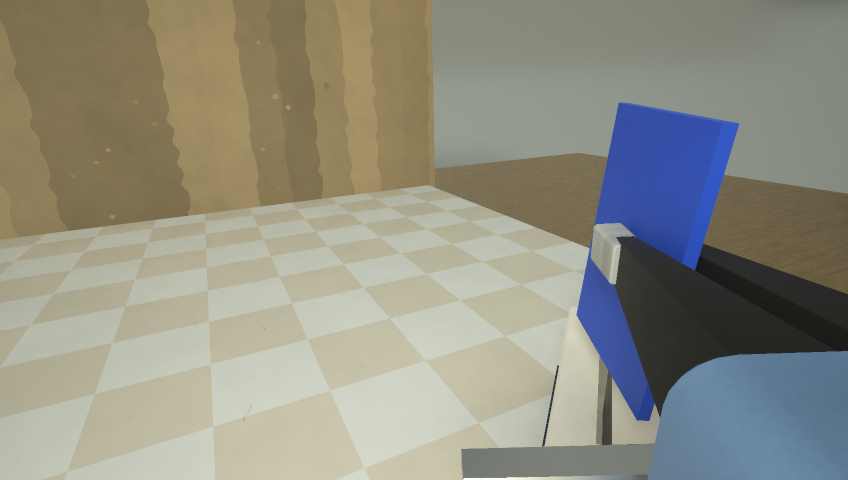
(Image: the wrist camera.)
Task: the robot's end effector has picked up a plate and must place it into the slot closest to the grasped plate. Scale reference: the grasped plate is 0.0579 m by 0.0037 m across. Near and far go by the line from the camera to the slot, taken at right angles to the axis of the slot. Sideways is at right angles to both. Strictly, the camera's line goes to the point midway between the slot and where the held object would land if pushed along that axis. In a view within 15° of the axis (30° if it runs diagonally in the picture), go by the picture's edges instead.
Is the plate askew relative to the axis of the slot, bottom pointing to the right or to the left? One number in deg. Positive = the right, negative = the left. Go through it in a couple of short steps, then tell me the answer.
Bottom at (606, 359)
50 mm back along its center line: (638, 226)
If it were straight, that would be at (623, 223)
The difference has a component of 14.5 px to the right
At about 3.53 px/mm, that's 14.5 / 3.53 = 4.1 mm
Its upper end leans asin(4.1 / 50) = 5° that way, so its bottom points to the left
So: -5

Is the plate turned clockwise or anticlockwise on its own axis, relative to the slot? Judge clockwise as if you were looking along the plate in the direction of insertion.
anticlockwise
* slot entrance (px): (604, 386)
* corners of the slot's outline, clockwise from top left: (599, 342), (611, 344), (612, 447), (595, 443)
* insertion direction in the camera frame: [0.03, 0.94, 0.33]
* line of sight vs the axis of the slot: 55°
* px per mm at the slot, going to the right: 3.1
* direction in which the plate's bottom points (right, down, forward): [-0.04, 0.93, 0.37]
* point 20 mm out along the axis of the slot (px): (611, 337)
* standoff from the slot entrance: 10.5 mm
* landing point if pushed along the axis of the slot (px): (603, 384)
